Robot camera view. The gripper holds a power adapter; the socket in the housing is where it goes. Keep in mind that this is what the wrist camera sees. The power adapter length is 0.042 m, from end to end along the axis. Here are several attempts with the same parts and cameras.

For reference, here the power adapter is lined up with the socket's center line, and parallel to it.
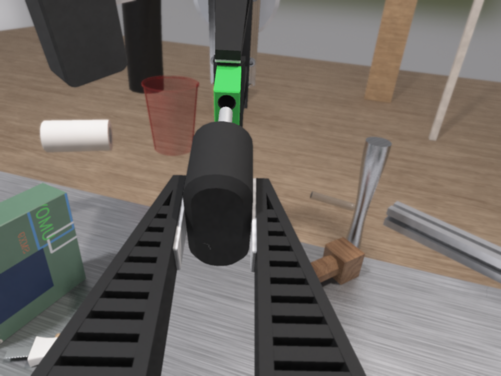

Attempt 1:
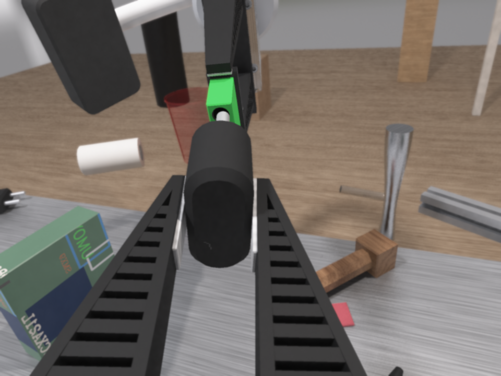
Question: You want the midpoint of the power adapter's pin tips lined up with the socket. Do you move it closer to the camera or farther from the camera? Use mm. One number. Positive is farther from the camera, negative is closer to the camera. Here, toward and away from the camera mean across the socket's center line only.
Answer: 3.1
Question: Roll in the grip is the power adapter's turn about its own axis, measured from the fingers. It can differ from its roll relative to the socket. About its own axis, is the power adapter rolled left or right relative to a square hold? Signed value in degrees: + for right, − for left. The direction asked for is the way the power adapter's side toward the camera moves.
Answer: 0
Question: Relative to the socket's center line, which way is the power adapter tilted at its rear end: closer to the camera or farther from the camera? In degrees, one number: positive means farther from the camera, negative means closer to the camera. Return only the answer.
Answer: -5
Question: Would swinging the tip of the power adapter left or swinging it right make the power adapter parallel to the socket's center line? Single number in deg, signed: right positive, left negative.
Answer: 1
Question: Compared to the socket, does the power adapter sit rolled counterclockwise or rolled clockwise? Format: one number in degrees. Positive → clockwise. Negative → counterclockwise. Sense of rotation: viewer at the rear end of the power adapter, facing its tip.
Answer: 9
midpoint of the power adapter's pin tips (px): (223, 140)
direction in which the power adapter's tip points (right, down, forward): [-0.03, -0.66, 0.75]

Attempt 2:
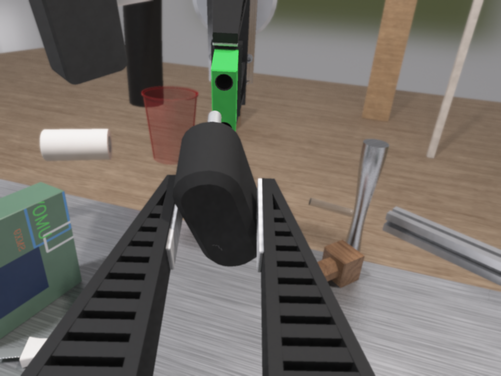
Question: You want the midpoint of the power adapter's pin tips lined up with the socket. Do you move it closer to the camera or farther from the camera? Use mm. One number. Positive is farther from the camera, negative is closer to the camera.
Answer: -6.1
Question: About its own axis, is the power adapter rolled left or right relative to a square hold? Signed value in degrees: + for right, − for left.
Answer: -17
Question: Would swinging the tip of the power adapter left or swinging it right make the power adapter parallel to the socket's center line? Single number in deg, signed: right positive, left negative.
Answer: 2
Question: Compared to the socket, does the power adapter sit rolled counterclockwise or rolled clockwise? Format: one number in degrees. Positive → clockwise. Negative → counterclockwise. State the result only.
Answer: -17
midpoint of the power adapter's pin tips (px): (223, 138)
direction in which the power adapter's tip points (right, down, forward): [-0.04, -0.68, 0.73]

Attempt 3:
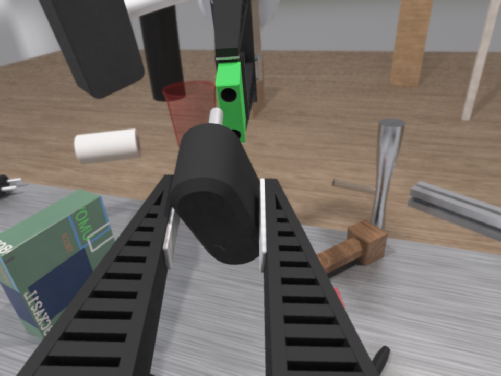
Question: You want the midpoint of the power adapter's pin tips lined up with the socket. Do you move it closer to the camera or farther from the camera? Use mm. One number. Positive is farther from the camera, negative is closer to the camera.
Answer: 6.1
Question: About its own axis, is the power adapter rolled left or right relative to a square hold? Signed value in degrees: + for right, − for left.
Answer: -23
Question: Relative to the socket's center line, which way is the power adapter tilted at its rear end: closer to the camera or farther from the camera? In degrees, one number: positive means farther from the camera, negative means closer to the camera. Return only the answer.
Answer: 1
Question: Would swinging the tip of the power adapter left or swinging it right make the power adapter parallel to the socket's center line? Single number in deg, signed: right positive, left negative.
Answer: 0
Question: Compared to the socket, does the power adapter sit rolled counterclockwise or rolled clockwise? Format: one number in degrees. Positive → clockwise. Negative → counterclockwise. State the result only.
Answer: -16
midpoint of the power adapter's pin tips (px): (227, 133)
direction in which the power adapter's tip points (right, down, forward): [0.00, -0.73, 0.69]

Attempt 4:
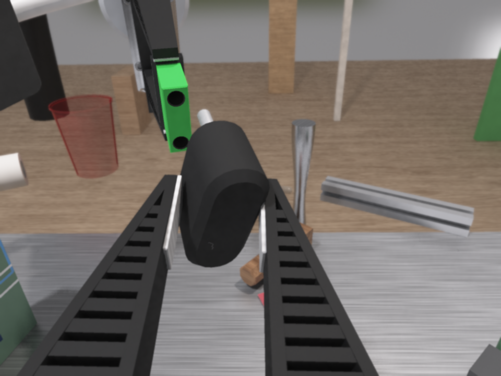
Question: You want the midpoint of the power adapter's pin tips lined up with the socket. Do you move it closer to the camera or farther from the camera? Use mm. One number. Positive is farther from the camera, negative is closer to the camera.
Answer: -1.0
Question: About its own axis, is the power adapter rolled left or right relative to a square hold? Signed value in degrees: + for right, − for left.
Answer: 16
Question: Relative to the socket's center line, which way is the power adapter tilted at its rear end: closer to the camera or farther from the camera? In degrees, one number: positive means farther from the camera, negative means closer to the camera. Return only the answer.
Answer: 0
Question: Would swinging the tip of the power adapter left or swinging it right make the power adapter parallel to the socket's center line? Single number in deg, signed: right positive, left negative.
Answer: 1
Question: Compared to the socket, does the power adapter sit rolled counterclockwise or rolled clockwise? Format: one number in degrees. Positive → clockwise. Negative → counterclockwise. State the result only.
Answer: 16
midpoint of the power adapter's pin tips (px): (197, 137)
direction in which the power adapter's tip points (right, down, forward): [-0.29, -0.67, 0.68]
